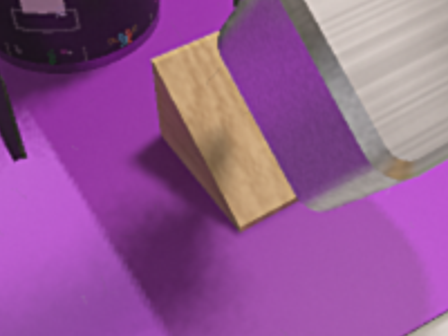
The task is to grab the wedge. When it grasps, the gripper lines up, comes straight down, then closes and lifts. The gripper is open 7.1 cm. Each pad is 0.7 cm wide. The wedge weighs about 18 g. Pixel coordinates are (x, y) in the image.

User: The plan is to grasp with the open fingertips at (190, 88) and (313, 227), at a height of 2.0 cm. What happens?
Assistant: A finger hits the wedge on the way in.
